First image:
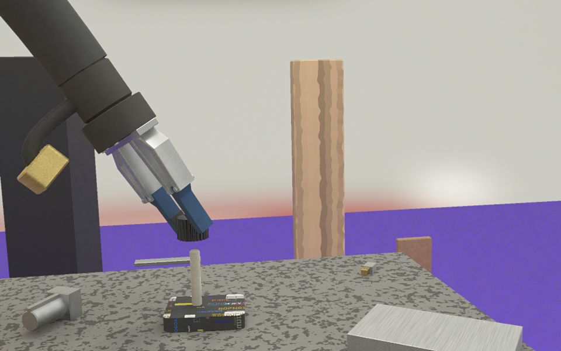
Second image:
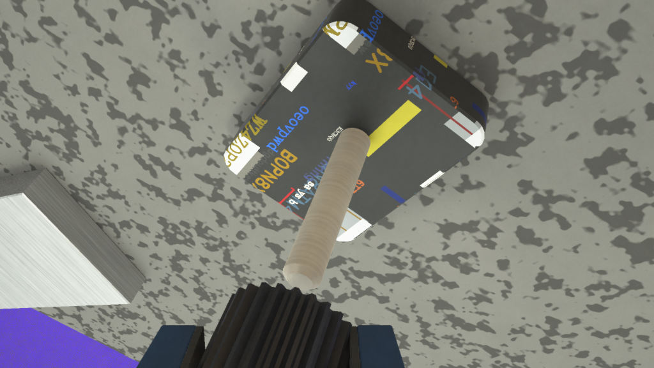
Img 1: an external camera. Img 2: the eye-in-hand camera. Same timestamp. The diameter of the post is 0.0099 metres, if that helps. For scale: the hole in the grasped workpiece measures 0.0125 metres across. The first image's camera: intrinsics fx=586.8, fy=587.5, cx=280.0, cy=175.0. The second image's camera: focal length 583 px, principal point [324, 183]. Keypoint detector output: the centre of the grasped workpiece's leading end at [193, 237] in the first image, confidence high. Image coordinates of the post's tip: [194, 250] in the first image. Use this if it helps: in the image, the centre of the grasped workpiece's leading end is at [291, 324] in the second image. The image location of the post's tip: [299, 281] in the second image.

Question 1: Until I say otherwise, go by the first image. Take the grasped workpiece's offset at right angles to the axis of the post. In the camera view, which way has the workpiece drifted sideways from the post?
To the left
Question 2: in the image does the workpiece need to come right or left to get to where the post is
right
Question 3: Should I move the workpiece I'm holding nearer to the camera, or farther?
I should move it nearer.
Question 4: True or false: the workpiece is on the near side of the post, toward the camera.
False
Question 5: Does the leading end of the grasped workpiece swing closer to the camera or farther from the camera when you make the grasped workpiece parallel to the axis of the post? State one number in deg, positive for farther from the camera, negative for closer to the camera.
0
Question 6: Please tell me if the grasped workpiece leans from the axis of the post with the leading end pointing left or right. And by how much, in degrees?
0 deg
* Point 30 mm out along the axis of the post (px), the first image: [193, 219]
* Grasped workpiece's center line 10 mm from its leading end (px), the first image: [192, 227]
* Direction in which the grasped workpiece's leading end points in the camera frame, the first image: [0.02, 0.99, 0.15]
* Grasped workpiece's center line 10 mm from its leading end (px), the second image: [277, 363]
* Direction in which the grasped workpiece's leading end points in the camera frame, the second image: [0.28, -0.68, 0.68]
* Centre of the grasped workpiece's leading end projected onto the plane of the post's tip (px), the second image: [307, 283]
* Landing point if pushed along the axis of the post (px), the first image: [193, 249]
